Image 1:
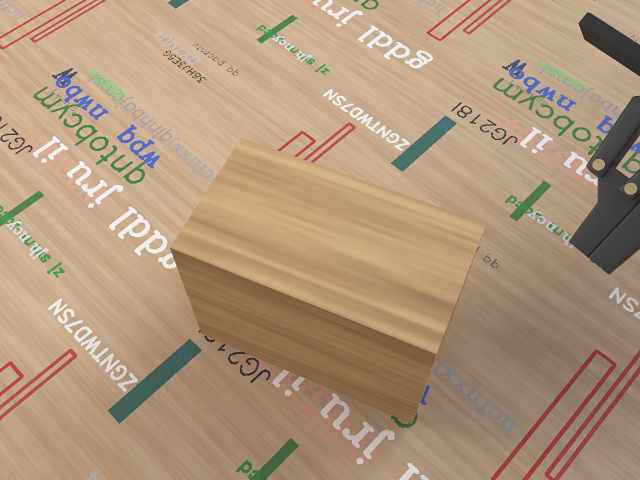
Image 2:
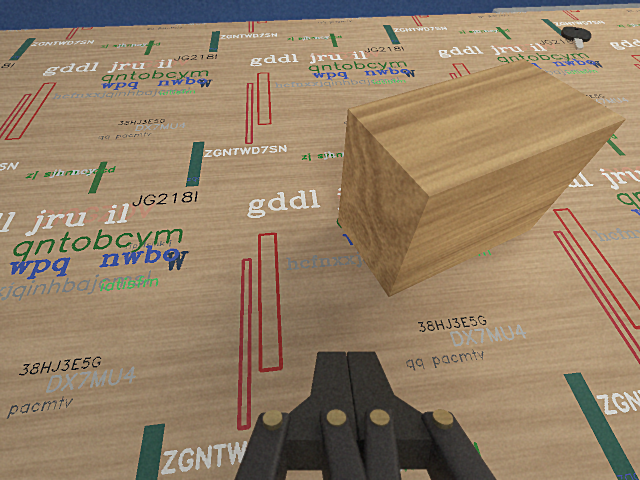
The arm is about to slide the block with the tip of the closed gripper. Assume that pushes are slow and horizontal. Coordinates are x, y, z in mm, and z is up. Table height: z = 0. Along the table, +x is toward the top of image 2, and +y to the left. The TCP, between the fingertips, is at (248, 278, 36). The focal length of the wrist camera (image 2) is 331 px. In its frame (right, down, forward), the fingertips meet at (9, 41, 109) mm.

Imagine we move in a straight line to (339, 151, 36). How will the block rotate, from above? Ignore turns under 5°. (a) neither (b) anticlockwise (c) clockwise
a

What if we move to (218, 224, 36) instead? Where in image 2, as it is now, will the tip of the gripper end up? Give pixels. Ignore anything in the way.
(546, 479)
